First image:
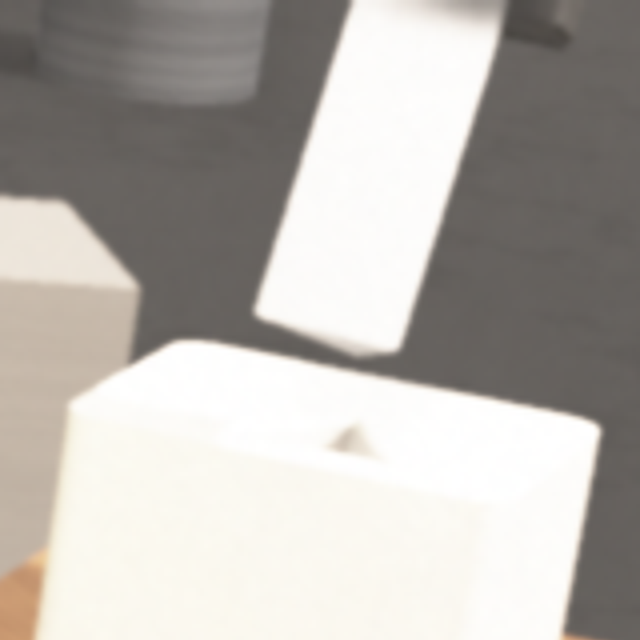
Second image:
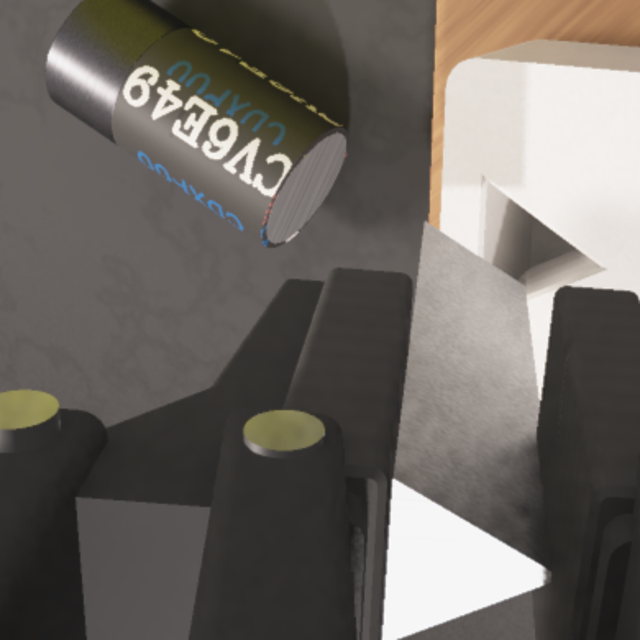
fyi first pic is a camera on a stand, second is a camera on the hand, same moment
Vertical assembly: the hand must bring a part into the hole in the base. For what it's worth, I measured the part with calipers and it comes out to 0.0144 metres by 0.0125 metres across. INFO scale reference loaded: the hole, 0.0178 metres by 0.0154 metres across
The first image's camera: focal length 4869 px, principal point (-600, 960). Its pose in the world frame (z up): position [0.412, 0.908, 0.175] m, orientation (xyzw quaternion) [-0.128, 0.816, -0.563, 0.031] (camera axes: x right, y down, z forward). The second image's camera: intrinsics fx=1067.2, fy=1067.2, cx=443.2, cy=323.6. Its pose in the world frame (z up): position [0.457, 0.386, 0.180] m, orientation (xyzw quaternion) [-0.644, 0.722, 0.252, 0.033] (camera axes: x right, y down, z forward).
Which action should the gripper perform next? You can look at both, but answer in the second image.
Swing the part's rear end 20 degrees to the left and 4 degrees toward the top of the picture, pivoting on its tip. Turn it 3 degrees anticlockwise, as seen from its rear end. Shift the part 5 mm to the right. Then guide it straight in.
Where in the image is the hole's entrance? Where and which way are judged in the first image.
(323, 437)
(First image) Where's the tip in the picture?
(336, 339)
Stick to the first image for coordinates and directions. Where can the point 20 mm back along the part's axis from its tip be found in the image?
(400, 140)
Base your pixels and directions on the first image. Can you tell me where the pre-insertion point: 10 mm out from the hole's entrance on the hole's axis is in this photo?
(340, 338)
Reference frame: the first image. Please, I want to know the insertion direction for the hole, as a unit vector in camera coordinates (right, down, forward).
[-0.09, 0.93, 0.36]
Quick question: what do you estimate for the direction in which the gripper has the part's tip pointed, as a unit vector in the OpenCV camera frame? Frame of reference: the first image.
[-0.29, 0.95, 0.06]
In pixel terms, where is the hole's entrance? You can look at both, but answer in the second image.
(520, 255)
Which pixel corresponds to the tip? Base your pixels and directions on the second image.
(455, 280)
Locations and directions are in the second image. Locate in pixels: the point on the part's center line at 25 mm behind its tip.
(452, 376)
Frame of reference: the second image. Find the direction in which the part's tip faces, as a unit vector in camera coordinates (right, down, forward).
[0.02, -0.41, 0.91]
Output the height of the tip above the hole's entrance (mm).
11 mm
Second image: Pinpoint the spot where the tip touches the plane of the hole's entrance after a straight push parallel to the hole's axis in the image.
(486, 256)
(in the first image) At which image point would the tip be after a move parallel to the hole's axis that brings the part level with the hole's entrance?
(318, 447)
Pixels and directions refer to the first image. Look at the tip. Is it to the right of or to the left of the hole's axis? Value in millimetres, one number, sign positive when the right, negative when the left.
0
